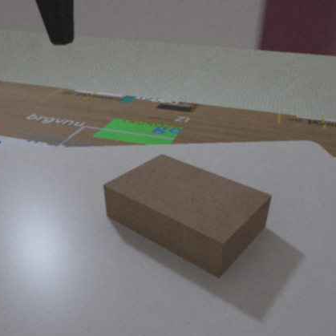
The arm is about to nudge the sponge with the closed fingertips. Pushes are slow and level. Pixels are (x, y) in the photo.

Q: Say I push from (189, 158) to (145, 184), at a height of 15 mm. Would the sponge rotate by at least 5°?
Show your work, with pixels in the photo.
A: In the photo, it goes mostly left.
The center of mass is at (185, 206).
The push's line passes above the center of mass.
Pushing left, above the center of mass, turns it counterclockwise.
Answer: Yes
